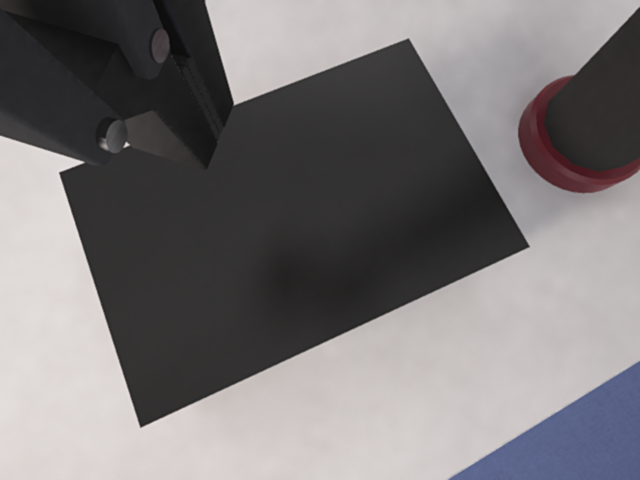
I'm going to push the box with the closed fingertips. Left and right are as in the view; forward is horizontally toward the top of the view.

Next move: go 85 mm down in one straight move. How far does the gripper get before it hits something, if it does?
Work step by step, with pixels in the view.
Path of the gripper's tip: (183, 124) to (243, 219)
Height above the table: 186 mm to 101 mm
Nothing is in the way.
Answer: All the way
